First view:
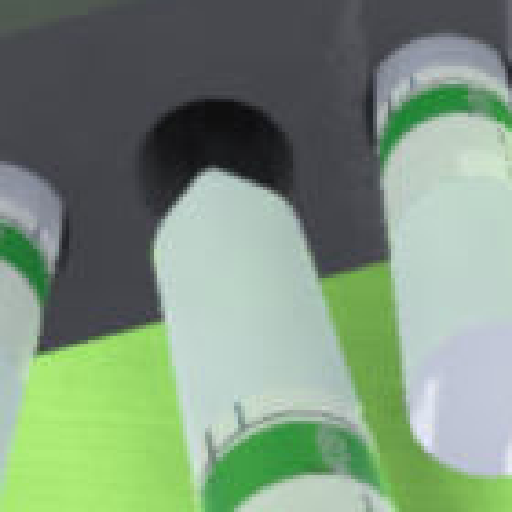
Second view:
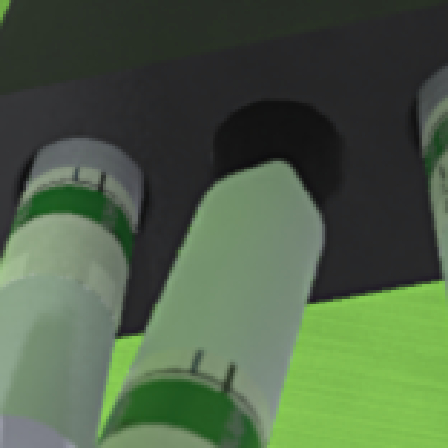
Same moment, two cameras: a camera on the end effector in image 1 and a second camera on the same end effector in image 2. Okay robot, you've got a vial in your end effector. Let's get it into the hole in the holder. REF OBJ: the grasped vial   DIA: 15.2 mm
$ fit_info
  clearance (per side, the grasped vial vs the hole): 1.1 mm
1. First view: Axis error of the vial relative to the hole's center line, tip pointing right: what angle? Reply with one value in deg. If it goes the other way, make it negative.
-9
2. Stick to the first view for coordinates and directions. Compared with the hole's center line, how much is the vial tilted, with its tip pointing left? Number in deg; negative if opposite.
9
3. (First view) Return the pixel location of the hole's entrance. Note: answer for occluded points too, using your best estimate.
[216, 171]
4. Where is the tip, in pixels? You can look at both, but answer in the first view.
[212, 185]
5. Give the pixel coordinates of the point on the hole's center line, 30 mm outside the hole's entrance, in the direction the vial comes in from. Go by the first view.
[205, 319]
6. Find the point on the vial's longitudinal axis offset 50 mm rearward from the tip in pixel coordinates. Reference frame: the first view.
[284, 467]
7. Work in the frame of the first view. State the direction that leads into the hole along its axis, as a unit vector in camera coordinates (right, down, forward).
[-0.08, -0.38, 0.92]
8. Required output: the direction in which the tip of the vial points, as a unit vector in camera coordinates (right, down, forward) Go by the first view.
[-0.24, -0.38, 0.89]
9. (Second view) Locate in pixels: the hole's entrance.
[277, 161]
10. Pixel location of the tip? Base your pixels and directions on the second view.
[279, 174]
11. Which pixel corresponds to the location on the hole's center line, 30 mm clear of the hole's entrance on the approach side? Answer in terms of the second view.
[274, 292]
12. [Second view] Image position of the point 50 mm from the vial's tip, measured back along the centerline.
[193, 418]
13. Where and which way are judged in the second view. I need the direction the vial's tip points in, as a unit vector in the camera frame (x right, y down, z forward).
[0.23, -0.37, 0.90]
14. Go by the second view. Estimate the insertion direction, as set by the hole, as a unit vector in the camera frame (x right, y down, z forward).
[0.08, -0.38, 0.92]
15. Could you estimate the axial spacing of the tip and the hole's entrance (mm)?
3.3 mm
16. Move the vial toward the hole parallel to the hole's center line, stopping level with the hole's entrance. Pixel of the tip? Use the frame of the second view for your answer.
[279, 161]
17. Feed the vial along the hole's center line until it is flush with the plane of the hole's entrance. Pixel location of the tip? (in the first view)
[213, 171]
